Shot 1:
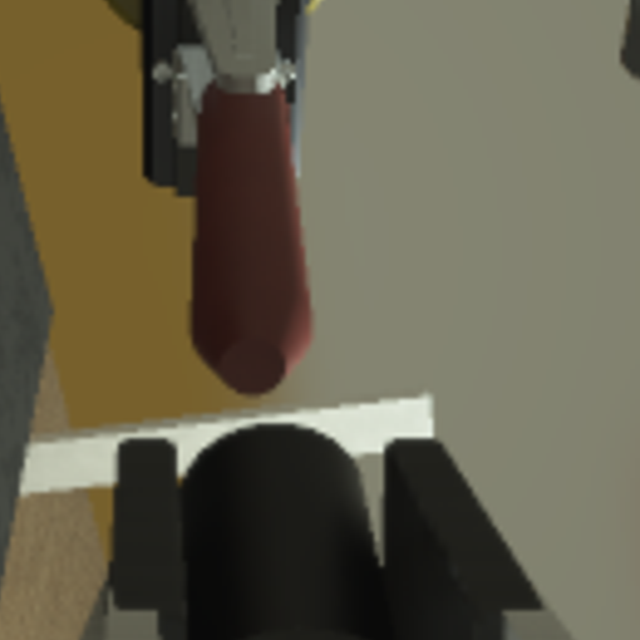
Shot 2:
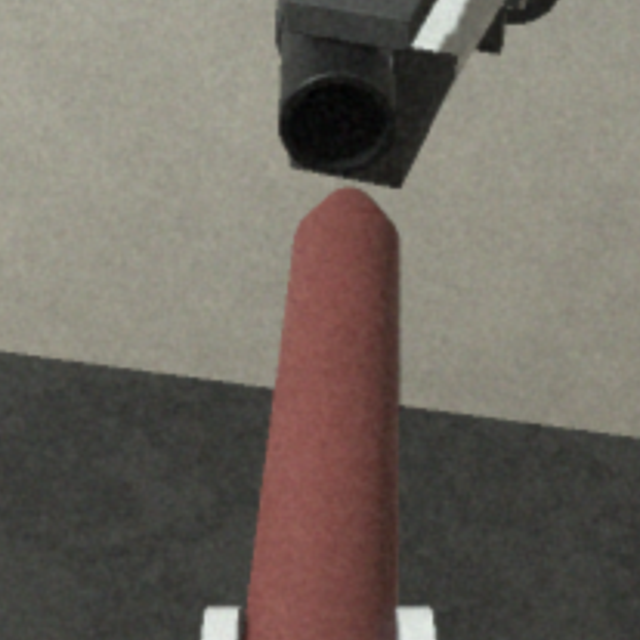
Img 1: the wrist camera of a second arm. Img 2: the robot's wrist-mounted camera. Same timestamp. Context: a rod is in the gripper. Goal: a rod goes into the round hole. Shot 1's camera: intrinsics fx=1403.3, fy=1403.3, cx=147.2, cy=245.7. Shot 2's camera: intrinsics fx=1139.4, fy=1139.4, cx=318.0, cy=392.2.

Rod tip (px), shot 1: x=252, y=367
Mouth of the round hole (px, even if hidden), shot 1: x=271, y=494
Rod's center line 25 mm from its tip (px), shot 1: x=249, y=280
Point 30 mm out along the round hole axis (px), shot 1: x=254, y=352
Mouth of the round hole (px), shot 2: x=337, y=127
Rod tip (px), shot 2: x=349, y=209
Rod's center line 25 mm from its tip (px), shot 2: x=343, y=302
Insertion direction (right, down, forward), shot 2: [0.00, -0.71, 0.70]
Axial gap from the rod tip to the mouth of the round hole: 24 mm
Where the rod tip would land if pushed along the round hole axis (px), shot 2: x=346, y=130
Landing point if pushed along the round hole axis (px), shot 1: x=266, y=483
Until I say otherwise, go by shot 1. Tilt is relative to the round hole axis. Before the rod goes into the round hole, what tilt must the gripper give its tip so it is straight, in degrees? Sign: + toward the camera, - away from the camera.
-4°
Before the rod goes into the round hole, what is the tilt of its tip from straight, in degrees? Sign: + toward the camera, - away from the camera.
+4°
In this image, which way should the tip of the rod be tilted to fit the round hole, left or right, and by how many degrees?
Right, 2 degrees
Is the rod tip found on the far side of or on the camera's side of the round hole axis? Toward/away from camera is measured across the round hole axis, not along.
Camera's side
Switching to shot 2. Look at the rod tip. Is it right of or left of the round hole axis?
Right
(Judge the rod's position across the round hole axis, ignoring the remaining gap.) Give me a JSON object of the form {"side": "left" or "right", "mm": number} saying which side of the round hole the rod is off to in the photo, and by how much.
{"side": "right", "mm": 2}
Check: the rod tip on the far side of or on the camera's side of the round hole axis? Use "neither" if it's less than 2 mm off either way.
neither
